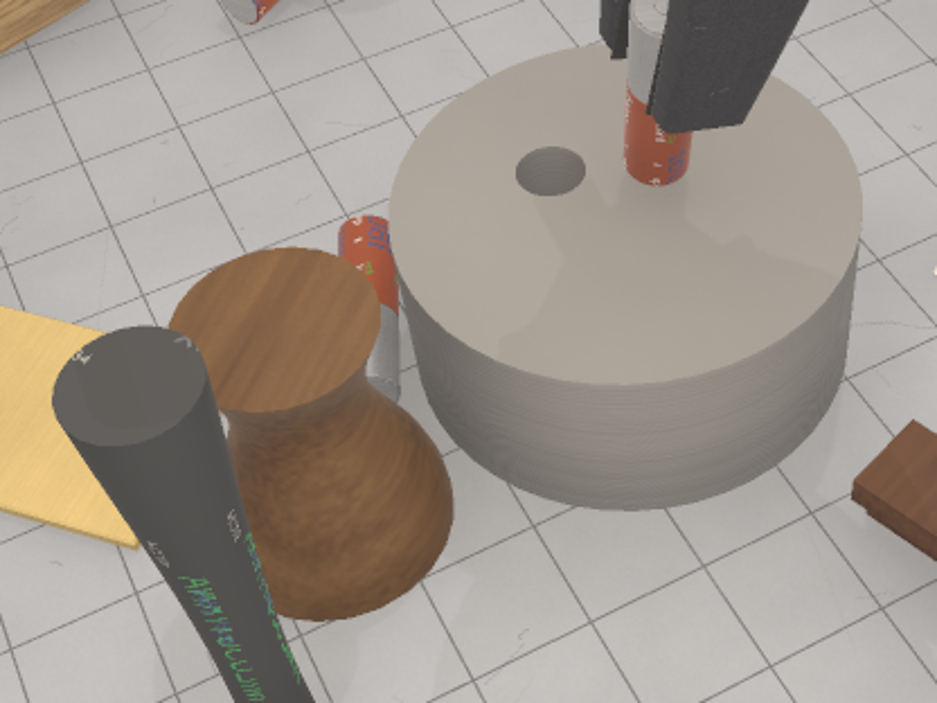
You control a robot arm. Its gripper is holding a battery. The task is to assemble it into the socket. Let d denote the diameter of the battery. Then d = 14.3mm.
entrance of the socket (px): (550, 171)
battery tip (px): (656, 159)
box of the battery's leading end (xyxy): [623, 131, 689, 187]
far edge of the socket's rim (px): (549, 146)
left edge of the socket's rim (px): (515, 173)
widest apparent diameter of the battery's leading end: 66 px
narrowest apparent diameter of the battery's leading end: 55 px
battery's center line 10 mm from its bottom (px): (658, 132)
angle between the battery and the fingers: 18.3°
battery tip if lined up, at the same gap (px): (548, 154)
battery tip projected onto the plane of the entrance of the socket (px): (656, 175)
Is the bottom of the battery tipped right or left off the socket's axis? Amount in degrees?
left, 2.9°
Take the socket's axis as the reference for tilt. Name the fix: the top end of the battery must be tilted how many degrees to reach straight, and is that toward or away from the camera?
11.6 degrees away from the camera
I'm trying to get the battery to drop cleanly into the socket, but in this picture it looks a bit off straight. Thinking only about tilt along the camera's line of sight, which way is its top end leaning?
Toward the camera
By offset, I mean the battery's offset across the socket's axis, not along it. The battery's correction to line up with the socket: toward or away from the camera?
Away
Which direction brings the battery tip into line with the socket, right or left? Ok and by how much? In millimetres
left, 23.0 mm
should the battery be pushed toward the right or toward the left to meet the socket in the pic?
toward the left
